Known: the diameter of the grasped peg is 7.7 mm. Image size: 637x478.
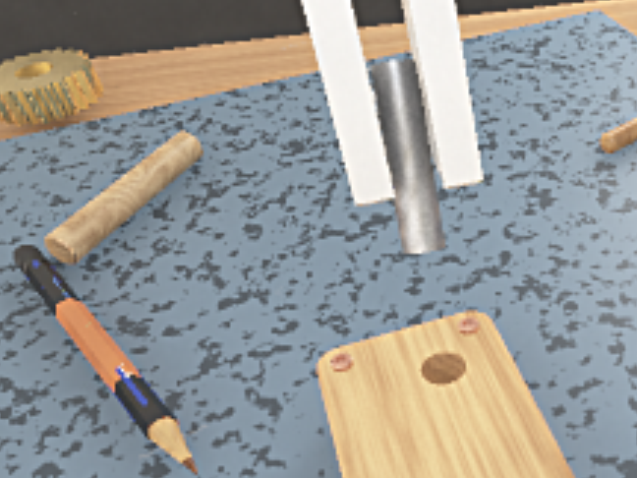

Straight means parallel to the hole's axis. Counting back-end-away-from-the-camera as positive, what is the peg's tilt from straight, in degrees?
29 degrees

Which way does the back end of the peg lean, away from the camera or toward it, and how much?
Away from the camera, 29 degrees.

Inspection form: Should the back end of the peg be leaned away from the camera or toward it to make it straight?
The back end should be leaned 29° toward the camera.
